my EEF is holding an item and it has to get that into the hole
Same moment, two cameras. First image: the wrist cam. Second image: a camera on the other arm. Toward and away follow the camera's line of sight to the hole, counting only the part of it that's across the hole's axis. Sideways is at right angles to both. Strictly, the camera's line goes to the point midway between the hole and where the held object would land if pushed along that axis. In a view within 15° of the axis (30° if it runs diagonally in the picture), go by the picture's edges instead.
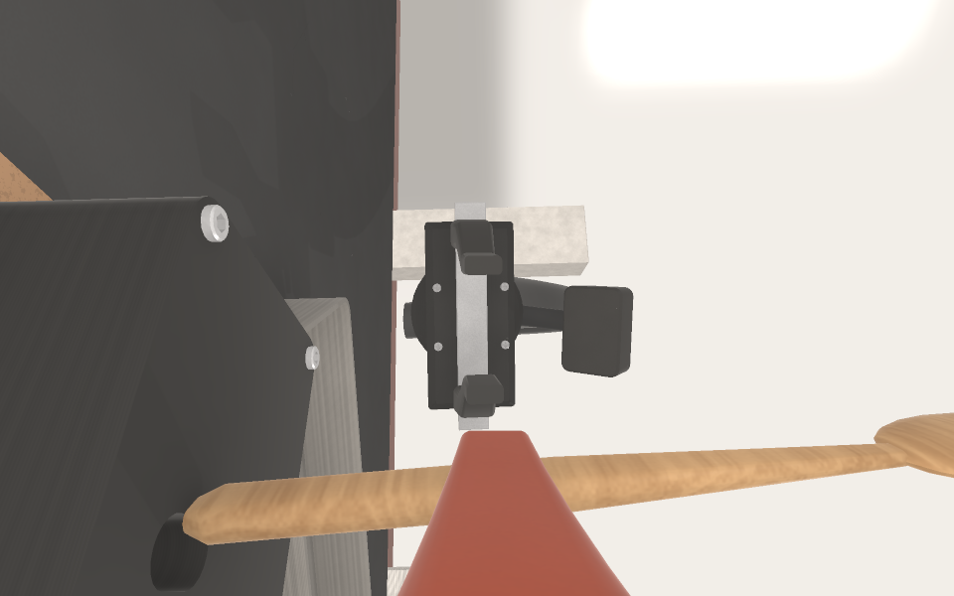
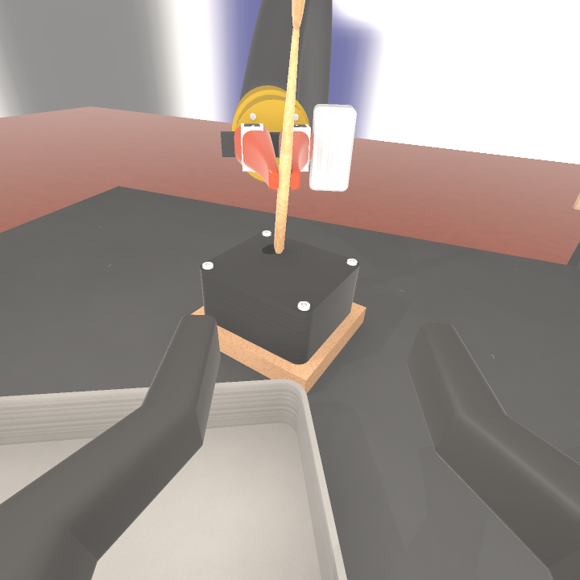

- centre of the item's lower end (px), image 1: (193, 514)
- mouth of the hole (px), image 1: (182, 552)
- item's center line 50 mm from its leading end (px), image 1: (493, 489)
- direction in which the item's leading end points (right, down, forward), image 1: [-1.00, 0.06, -0.06]
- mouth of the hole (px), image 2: (271, 249)
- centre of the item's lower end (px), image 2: (278, 251)
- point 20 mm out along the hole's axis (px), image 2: (272, 221)
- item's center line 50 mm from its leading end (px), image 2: (284, 179)
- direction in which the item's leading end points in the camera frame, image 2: [-0.09, 0.79, 0.60]
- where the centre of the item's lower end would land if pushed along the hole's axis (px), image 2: (278, 251)
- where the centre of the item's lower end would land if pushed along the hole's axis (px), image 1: (191, 514)

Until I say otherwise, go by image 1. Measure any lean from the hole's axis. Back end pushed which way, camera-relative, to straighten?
Toward the camera.

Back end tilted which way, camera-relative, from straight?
Away from the camera.

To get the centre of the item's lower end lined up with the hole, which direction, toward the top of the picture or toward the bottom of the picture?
down

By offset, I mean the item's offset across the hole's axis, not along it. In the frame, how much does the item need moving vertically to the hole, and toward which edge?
5.6 mm, toward the bottom edge

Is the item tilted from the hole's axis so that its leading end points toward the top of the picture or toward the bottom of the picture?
down

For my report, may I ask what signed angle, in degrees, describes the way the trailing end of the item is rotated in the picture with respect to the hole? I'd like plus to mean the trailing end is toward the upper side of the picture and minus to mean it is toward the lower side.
+3°

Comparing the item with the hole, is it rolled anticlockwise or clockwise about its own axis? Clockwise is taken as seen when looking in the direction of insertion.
anticlockwise

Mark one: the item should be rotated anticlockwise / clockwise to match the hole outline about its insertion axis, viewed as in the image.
clockwise

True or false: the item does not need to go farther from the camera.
True

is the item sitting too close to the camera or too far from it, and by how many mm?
too far from the camera, 0.7 mm

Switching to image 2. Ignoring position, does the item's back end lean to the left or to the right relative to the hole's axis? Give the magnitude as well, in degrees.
right, 2 degrees

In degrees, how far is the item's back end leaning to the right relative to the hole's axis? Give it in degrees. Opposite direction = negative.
+2
